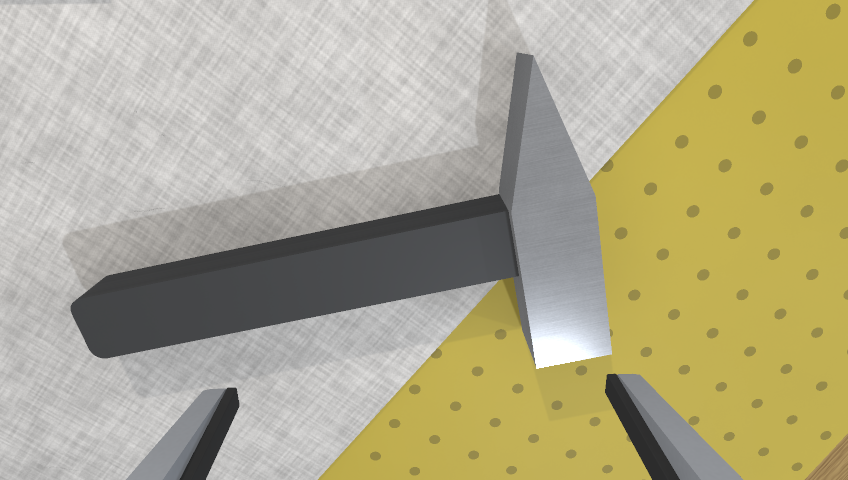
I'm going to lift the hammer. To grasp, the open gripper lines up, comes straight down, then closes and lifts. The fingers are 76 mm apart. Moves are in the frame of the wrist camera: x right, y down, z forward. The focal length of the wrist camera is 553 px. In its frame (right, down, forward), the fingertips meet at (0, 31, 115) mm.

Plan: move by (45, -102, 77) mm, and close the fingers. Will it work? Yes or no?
No

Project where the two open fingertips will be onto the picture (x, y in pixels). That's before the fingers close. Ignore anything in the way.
(444, 36) and (663, 30)

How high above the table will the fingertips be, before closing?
13 mm
